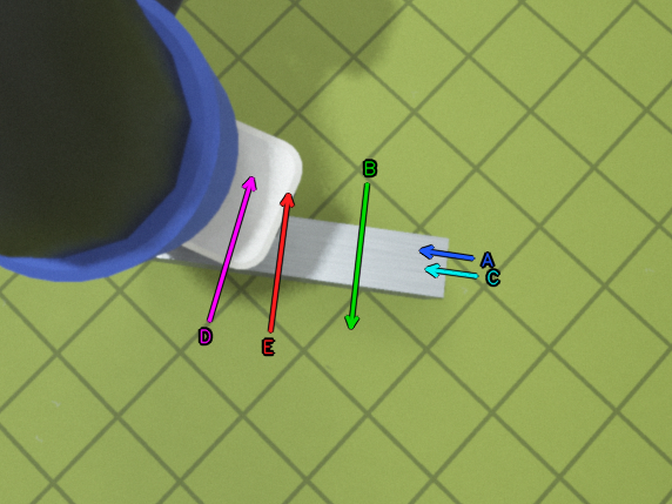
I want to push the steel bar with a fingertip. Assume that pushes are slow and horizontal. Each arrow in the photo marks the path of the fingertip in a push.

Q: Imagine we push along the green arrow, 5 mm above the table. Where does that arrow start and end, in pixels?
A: From [367, 184] to [351, 326]

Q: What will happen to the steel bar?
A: It slides, and turns clockwise by about 45° (seen from above).
